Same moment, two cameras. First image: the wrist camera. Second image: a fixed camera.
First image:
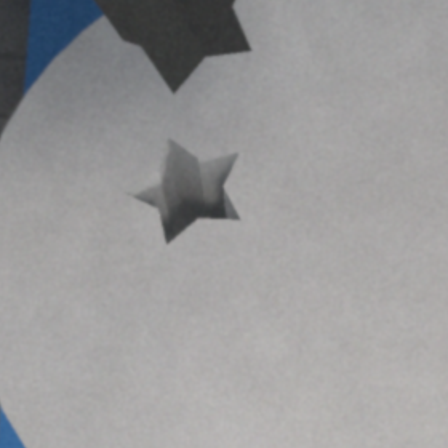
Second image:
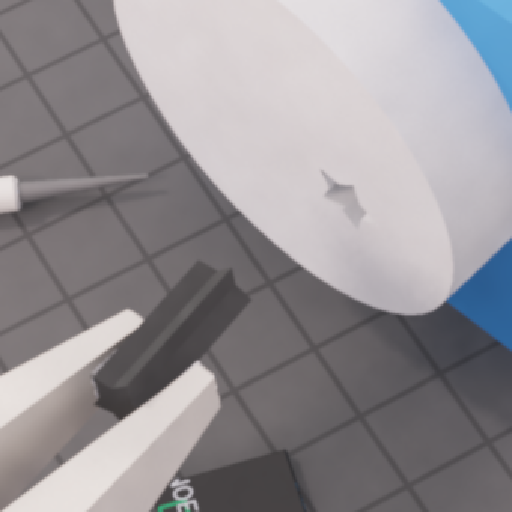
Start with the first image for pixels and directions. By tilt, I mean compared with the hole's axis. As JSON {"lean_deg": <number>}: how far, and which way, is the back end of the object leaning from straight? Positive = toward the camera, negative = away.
{"lean_deg": 9.9}
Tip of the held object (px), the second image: [222, 285]
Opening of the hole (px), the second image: [346, 201]
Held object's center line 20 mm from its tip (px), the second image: [174, 339]
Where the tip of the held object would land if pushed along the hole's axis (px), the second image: [333, 185]
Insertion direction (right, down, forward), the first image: [0.11, 0.30, 0.95]
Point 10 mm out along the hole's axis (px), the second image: [317, 227]
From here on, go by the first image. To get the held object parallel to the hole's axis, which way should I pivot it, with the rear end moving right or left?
Right
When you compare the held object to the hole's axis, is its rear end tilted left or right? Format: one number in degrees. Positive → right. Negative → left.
-13.2
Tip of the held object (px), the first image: [191, 23]
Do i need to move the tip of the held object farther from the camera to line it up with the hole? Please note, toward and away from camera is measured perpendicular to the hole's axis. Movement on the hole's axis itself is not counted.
Yes
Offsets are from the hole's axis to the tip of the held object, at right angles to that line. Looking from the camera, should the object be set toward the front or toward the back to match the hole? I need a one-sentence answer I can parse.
It should be set toward the back.
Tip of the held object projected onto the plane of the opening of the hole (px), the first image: [213, 202]
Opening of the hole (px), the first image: [187, 188]
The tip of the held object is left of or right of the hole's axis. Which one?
Right
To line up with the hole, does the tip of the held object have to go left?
Yes
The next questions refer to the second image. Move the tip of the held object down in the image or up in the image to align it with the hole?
Down
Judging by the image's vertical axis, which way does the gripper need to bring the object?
Down
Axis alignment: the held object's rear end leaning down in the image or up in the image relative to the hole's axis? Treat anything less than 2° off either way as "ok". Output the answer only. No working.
Down
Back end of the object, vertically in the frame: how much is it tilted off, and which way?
5.3°, down
